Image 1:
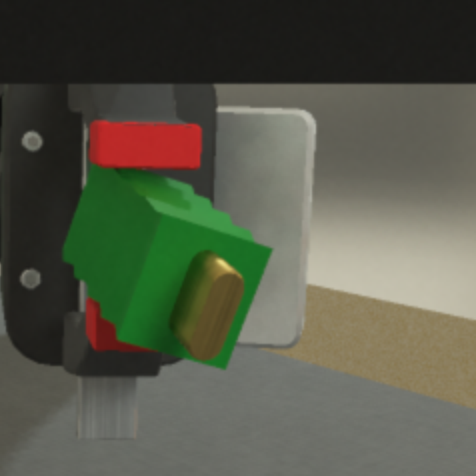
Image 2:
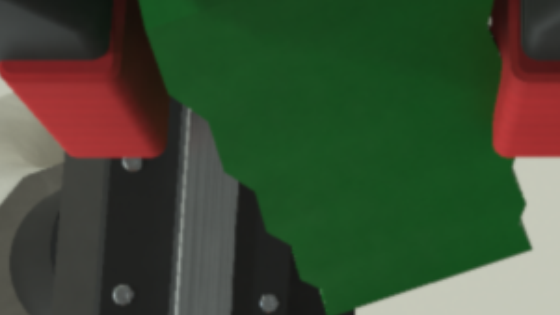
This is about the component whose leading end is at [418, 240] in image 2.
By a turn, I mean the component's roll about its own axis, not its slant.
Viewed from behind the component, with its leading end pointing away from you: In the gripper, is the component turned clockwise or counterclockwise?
Counterclockwise
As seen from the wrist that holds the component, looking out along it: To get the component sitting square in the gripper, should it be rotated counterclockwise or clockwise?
Clockwise
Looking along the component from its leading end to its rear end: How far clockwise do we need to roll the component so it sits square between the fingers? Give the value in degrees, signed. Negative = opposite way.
-16
